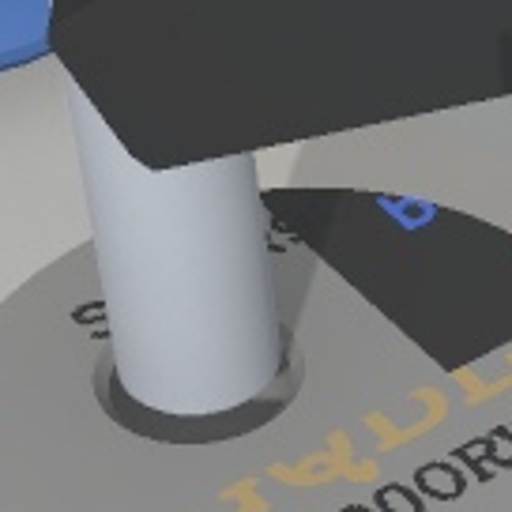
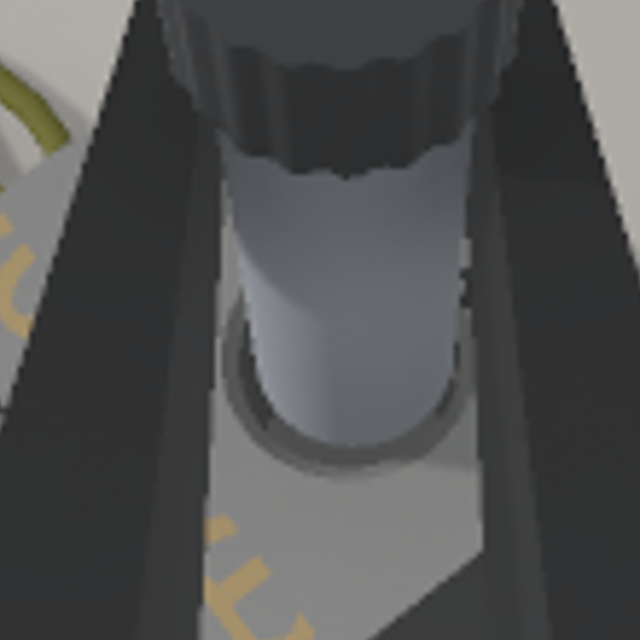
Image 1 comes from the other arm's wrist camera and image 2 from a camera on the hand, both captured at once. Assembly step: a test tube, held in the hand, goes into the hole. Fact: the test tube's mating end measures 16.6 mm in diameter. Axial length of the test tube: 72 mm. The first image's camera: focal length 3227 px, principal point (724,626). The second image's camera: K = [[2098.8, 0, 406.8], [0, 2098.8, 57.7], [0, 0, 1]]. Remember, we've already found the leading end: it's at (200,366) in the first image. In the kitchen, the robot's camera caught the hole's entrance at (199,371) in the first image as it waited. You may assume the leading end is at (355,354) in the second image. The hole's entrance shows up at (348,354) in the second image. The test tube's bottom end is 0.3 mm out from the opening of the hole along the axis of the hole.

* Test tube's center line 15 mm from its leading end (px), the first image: (182,252)
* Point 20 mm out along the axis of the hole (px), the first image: (177,219)
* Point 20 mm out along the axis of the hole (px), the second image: (343,268)
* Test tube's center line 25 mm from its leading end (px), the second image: (350,239)
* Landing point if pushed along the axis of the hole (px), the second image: (355,355)
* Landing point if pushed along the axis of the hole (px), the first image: (200,367)
